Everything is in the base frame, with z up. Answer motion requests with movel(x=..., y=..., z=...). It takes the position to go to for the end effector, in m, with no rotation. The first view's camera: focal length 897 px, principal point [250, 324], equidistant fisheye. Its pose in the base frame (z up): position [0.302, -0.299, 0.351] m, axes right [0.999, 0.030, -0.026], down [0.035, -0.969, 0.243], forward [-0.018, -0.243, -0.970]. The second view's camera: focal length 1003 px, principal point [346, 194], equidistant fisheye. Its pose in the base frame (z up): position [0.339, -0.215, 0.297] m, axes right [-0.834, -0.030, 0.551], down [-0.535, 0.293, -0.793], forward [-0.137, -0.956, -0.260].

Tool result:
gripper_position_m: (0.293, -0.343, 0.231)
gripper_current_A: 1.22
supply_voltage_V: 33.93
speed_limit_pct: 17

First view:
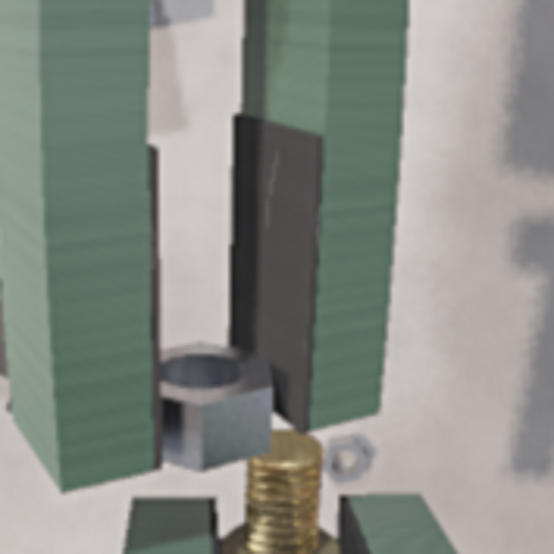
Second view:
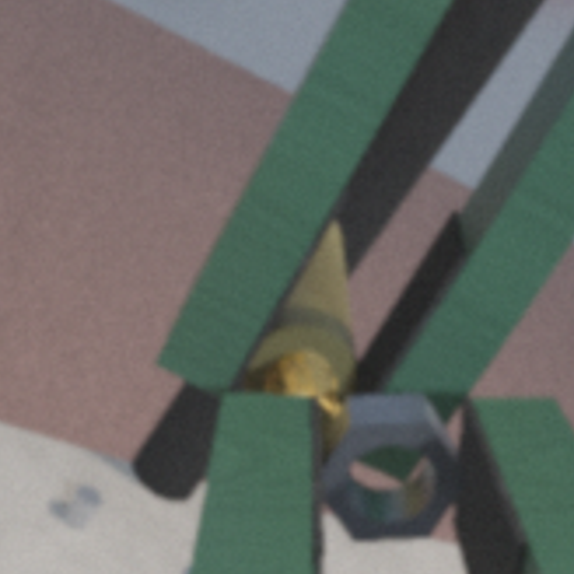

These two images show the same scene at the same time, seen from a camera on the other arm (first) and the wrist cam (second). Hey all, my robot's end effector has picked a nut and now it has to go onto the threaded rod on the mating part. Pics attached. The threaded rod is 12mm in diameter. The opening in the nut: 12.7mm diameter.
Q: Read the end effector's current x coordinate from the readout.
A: 0.293

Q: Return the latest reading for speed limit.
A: 17%

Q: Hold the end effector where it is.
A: movel(x=0.293, y=-0.343, z=0.231)
